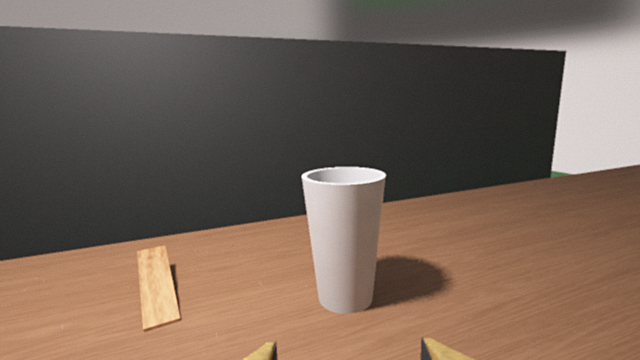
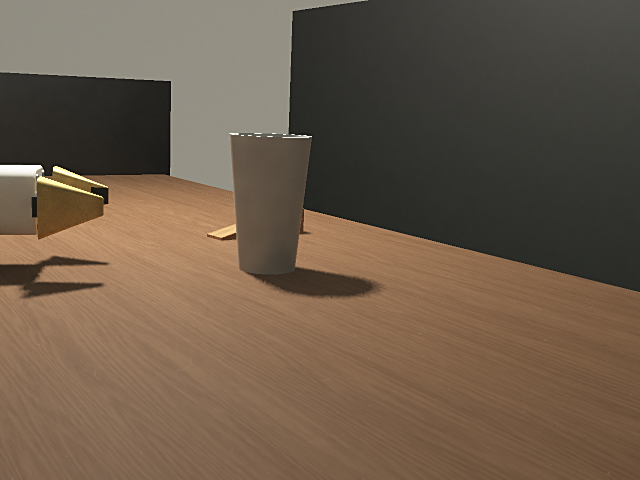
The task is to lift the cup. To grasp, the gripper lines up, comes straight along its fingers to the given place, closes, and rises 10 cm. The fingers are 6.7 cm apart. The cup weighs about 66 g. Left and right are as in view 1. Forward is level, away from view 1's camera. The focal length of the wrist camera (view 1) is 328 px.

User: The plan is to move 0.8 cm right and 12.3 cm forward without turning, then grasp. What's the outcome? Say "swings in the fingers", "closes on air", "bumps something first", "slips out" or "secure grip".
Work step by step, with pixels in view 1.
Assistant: Open fingertips: [305, 245] and [385, 242]
Their height above the table: 5.5 cm
Way in: clear.
The fingers overlap it by 2.1 cm from their tips.
Width at the pads: 5.5 cm
Once gripped, the pads press on it about 20° from head-on.
Weight: about 66 g
Center of mass: [344, 240]
The pads can hold that.
Answer: secure grip
